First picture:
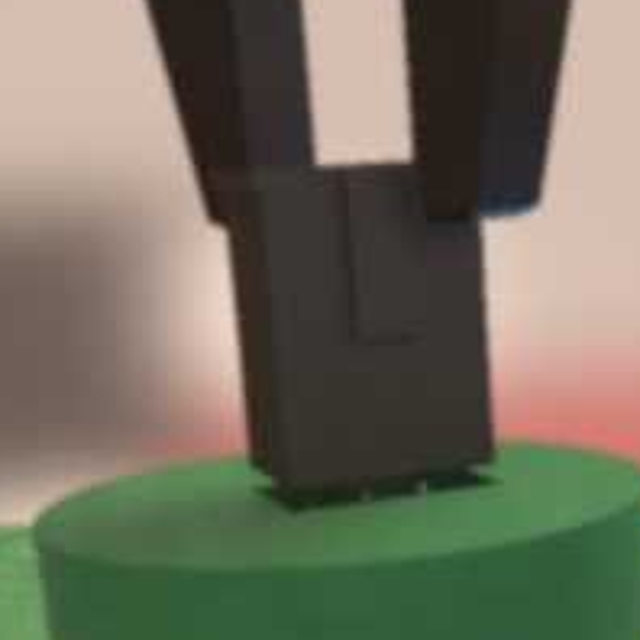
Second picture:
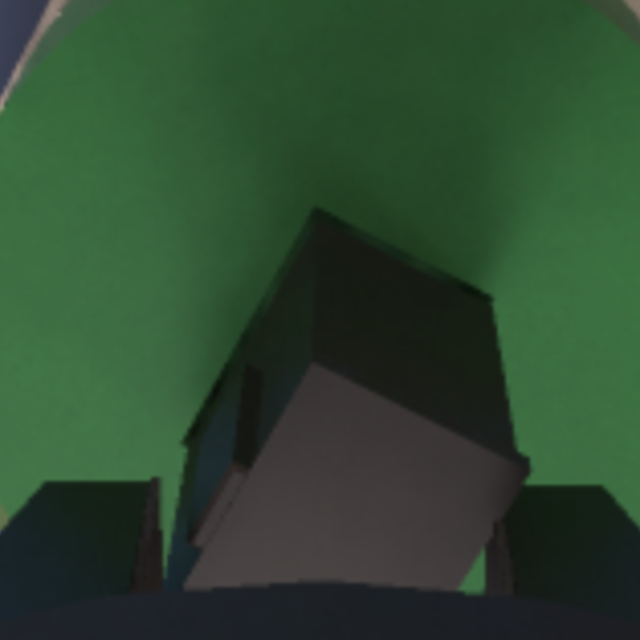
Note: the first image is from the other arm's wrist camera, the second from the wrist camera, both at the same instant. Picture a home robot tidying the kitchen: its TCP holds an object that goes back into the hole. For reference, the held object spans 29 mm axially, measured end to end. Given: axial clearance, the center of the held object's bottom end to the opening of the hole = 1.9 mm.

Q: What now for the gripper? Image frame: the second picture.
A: It's lined up and straight, so guide it straight in.
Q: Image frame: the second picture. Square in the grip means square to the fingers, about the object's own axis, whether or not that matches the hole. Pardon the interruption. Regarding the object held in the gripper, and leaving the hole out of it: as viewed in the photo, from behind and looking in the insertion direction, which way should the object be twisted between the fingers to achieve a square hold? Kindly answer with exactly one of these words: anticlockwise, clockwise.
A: anticlockwise
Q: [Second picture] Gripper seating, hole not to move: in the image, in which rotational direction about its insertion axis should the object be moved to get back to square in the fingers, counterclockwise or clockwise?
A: Counterclockwise
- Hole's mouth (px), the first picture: x=375, y=485
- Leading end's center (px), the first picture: x=370, y=467
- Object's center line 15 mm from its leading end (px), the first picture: x=358, y=313
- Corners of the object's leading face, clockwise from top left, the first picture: x=249, y=469, x=441, y=444, x=496, y=465, x=289, y=493
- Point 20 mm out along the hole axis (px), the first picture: x=358, y=280
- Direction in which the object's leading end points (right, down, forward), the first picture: [0.06, 0.95, 0.31]
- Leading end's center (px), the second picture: x=338, y=378
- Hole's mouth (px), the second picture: x=336, y=372
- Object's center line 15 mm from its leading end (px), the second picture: x=336, y=466
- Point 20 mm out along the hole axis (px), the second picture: x=335, y=491
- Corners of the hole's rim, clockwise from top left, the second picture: x=314, y=205, x=495, y=297, x=356, y=530, x=179, y=444
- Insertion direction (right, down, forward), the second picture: [-0.01, -0.31, 0.95]
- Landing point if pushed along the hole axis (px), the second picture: x=338, y=368
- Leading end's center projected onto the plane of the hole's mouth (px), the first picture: x=372, y=486
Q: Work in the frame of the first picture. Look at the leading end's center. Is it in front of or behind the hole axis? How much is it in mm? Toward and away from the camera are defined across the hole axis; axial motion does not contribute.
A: 0.1 mm in front
